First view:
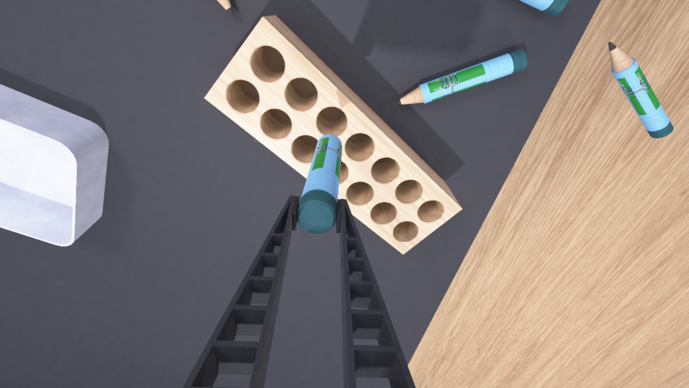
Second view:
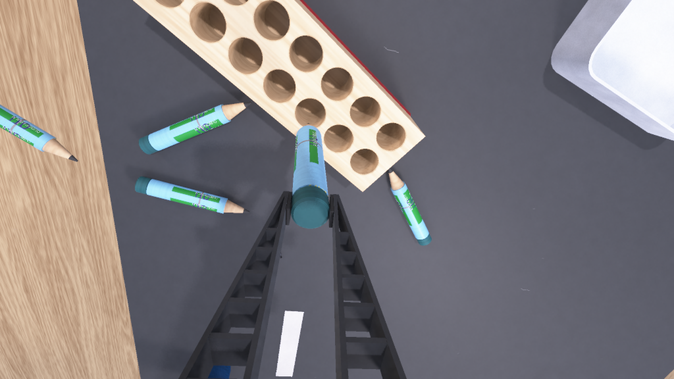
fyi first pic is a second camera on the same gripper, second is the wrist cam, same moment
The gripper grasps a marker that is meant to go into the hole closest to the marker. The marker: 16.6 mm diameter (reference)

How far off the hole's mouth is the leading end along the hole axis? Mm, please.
Unclear at this size: probably 12 to 39 mm. A closer look would help.
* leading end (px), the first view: (331, 134)

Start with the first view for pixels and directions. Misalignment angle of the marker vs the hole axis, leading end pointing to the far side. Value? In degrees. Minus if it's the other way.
1
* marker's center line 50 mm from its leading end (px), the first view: (326, 161)
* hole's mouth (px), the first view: (331, 122)
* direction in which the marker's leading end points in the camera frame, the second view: [-0.09, -0.53, 0.84]
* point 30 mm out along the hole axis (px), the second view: (308, 126)

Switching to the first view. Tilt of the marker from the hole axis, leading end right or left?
right

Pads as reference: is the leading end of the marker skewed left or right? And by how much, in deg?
right, 3°
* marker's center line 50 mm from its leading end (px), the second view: (309, 153)
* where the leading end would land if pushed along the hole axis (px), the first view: (332, 123)
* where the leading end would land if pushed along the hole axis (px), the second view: (310, 113)
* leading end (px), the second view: (308, 124)
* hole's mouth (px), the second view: (310, 114)
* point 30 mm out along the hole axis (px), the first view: (331, 135)
